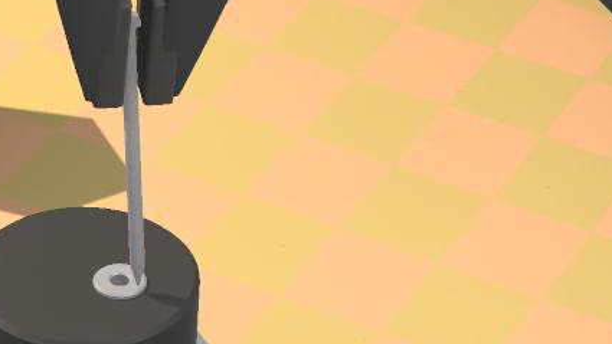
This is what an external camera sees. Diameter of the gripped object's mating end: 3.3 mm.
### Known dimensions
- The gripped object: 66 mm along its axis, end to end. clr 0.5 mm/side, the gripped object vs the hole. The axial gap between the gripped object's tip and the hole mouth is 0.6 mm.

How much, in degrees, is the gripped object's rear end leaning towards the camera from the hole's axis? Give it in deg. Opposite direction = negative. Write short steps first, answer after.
If it were straight, the gripped object would be seen about 52° from end-on
It's seen about 60° from end-on
Its rear end leans 60 - 52 = 8° away from the camera, so its tip points towards the camera
Answer: -8
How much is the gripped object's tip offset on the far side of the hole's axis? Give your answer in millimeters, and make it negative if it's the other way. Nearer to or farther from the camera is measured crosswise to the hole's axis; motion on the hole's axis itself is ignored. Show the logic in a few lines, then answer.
Tip at (138, 284), hole at (120, 278)
Gap along the axis ≈ 0.6 mm
Pushed straight in, it lands at (138, 286)
Its miss has a component of 7.6 px towards the camera
Scale that way ≈ 2.73 px/mm
Offset = 7.6 / 2.73 = 2.8 mm
Answer: -2.8
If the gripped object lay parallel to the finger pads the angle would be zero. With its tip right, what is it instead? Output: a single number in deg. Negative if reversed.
4
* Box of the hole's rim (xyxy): [110, 273, 129, 284]
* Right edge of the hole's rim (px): (129, 279)
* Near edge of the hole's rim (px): (119, 284)
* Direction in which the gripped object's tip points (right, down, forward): [-0.02, 0.90, 0.44]
